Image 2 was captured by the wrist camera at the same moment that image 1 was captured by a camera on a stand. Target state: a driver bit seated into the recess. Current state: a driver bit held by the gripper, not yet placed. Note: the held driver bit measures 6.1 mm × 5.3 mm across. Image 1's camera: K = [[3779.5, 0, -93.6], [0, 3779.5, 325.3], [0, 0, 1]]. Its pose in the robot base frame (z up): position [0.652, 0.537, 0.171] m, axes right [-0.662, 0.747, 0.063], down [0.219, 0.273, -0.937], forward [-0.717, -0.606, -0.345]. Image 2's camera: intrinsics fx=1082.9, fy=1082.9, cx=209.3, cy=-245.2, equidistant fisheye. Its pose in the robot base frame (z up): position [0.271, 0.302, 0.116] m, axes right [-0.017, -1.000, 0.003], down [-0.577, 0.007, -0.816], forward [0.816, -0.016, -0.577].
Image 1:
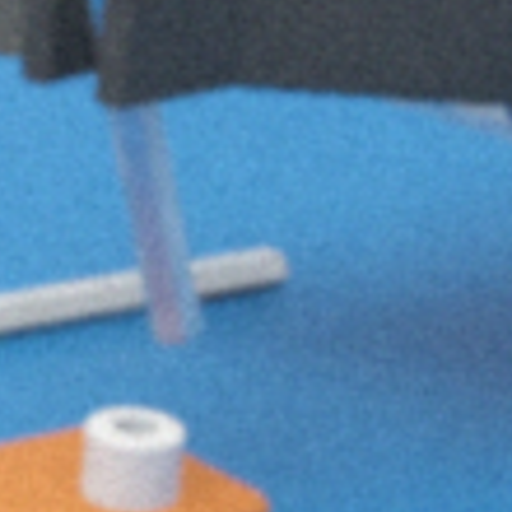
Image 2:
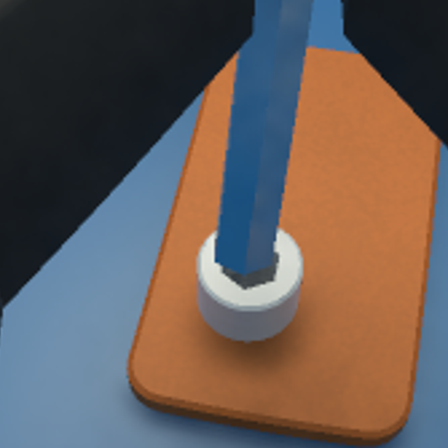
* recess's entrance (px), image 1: [135, 426]
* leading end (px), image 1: [177, 333]
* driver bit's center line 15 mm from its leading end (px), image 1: [155, 220]
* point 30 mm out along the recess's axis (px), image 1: [158, 178]
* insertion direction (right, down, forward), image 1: [-0.06, 0.94, 0.34]
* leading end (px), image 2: [242, 255]
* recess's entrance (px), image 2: [250, 263]
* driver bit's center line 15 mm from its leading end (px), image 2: [259, 133]
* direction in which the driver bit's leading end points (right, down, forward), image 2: [-0.08, 0.95, 0.31]
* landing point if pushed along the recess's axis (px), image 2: [239, 303]
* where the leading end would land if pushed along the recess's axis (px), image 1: [169, 419]
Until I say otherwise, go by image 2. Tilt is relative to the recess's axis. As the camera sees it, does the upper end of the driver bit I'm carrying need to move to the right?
No
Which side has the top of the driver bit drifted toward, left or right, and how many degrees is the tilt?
Right, 3°
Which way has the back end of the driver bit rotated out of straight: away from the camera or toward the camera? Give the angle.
Away from the camera, 18°
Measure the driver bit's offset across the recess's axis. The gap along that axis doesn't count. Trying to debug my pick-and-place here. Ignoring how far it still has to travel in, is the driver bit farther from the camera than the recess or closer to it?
Closer
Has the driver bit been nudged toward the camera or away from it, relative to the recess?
Toward it
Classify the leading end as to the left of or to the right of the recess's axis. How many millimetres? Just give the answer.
0.8 mm left
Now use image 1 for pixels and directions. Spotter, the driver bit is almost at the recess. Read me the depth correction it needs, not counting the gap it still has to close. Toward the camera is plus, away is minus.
+3.1 mm
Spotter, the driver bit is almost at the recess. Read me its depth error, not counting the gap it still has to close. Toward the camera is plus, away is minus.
-3.1 mm
